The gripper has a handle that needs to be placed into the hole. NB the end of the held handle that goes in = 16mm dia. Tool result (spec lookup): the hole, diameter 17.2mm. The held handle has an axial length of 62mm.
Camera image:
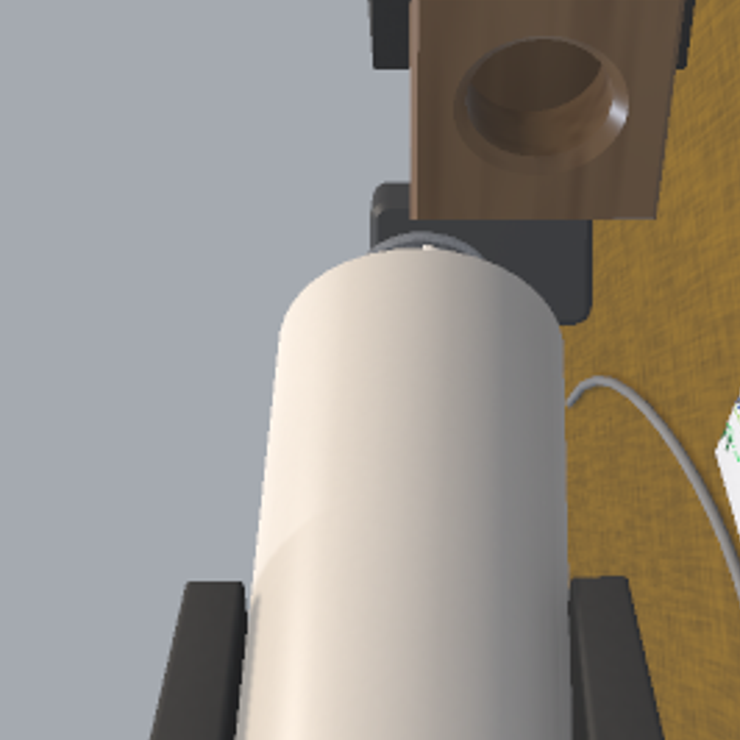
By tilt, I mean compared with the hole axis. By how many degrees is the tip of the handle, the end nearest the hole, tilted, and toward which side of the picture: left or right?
2° to the right
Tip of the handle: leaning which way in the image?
Right
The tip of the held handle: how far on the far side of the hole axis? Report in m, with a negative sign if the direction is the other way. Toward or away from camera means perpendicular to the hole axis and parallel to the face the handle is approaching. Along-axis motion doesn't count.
0.0115
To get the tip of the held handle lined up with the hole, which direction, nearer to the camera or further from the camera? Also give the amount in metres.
nearer, 0.0115 m
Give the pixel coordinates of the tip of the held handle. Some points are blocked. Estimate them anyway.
(424, 281)
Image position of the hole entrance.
(540, 107)
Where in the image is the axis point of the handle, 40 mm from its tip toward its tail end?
(409, 626)
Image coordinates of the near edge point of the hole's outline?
(538, 47)
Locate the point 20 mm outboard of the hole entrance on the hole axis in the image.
(557, 228)
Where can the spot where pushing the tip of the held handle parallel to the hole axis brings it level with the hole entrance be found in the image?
(423, 192)
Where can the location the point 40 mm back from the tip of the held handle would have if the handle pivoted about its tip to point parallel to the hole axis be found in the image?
(429, 626)
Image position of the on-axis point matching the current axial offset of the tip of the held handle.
(552, 193)
